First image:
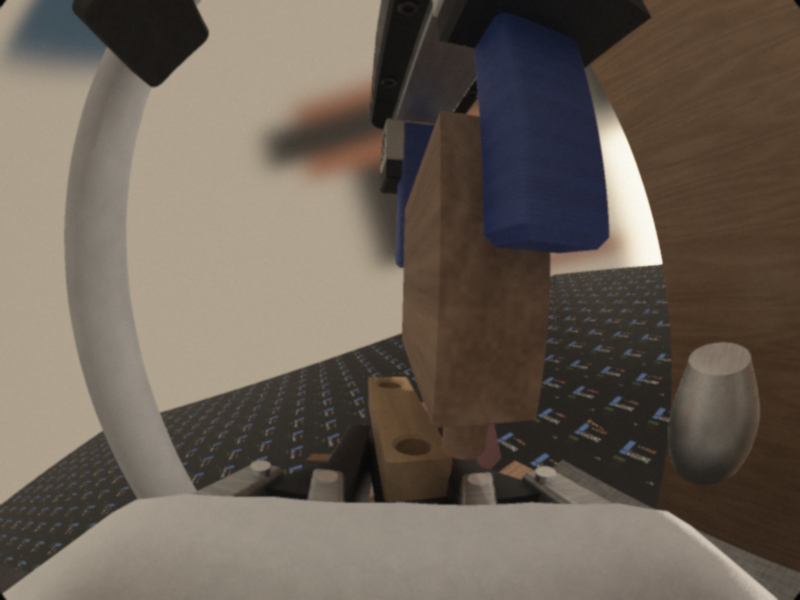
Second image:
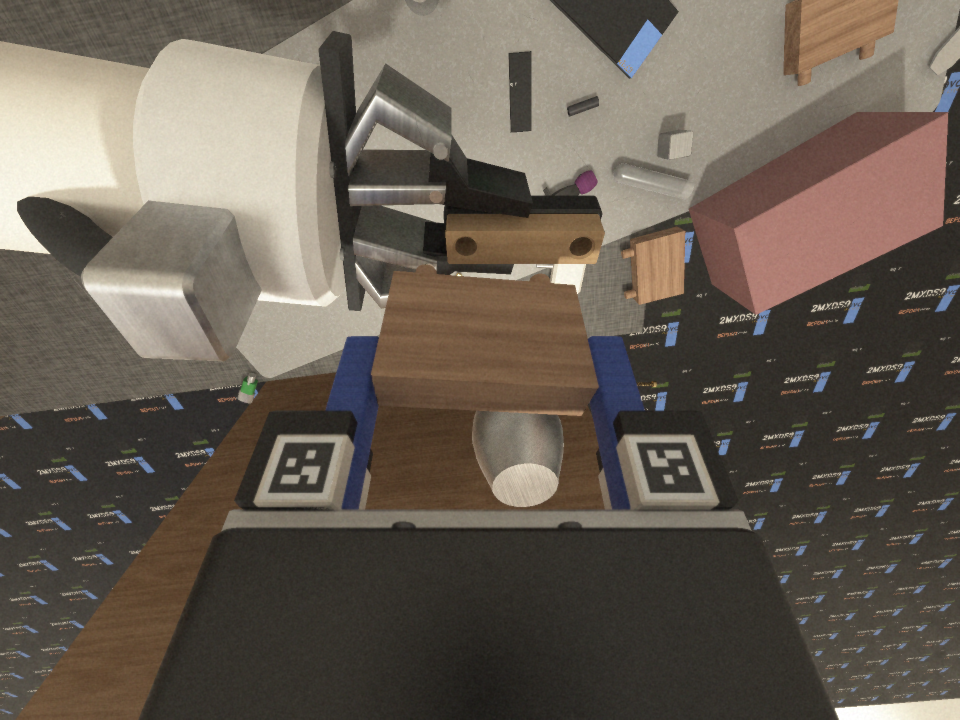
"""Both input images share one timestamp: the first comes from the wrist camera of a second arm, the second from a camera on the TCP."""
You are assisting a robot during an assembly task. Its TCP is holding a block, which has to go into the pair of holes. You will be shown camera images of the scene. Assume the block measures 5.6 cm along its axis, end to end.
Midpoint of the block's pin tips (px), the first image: (441, 405)
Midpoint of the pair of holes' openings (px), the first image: (399, 407)
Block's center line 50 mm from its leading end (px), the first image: (448, 204)
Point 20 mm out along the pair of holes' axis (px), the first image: (400, 343)
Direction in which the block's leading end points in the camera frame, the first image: [-0.02, 1.00, 0.06]
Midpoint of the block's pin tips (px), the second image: (483, 276)
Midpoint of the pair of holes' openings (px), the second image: (523, 248)
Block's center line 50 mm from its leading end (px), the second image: (484, 380)
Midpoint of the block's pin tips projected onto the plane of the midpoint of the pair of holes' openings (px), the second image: (483, 265)
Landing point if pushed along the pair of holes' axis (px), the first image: (439, 428)
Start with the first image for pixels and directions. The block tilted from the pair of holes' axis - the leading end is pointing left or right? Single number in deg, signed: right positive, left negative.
0
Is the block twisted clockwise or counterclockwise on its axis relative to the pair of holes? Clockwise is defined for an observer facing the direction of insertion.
Clockwise
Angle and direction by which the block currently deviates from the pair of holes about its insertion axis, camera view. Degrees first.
6° clockwise
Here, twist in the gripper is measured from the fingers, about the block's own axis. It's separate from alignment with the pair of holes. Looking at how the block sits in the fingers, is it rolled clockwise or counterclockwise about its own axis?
Clockwise
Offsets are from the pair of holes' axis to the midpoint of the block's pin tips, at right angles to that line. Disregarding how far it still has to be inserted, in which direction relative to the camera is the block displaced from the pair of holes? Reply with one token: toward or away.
toward
